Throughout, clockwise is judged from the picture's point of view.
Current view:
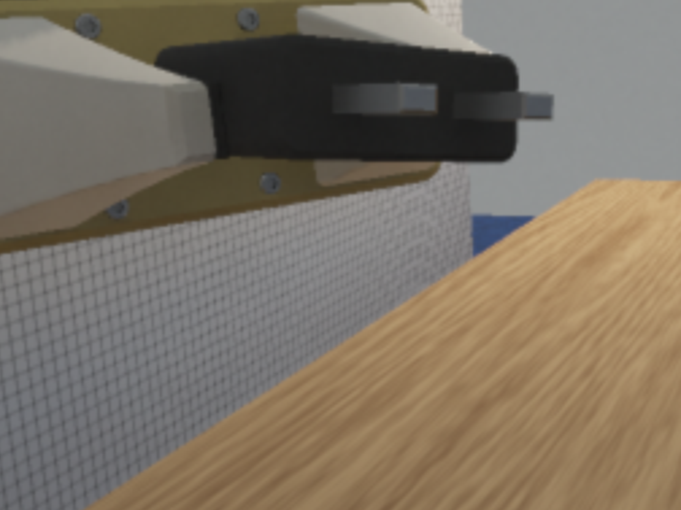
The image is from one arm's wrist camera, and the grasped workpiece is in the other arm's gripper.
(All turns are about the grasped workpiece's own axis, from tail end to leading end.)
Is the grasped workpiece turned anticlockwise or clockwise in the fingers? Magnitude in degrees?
clockwise, 8°
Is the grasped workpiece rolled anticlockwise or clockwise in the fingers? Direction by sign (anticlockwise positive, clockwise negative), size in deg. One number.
-8
